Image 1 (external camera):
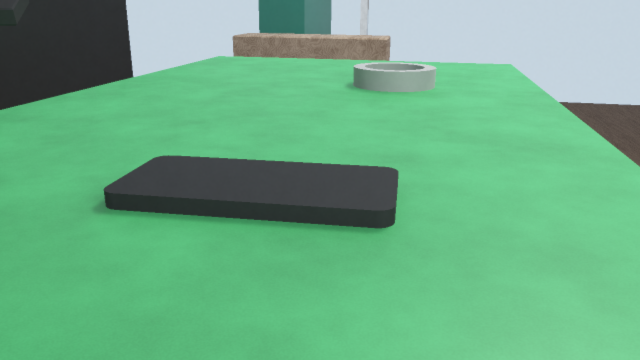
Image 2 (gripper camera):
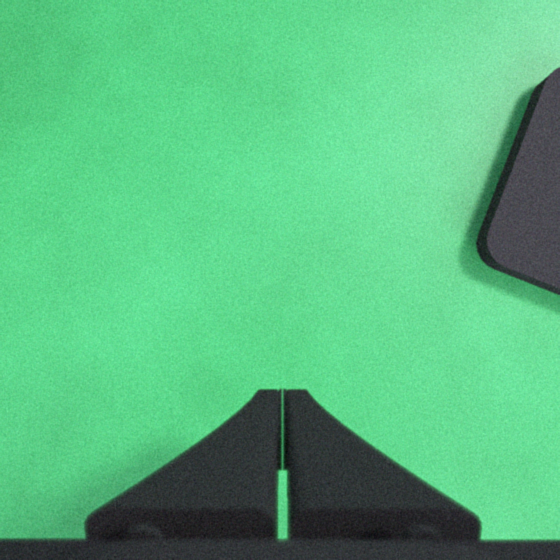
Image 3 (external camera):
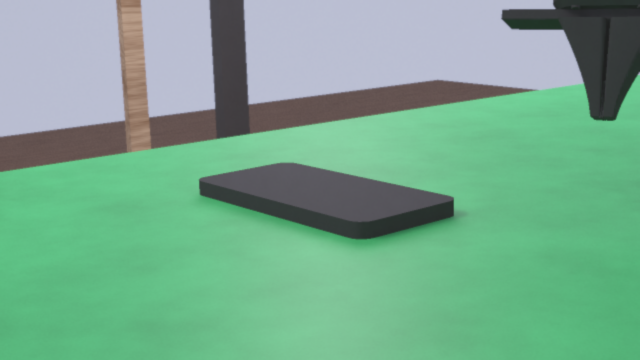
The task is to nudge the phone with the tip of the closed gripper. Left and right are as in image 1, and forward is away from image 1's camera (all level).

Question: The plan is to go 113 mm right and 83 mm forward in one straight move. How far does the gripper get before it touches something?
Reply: All the way
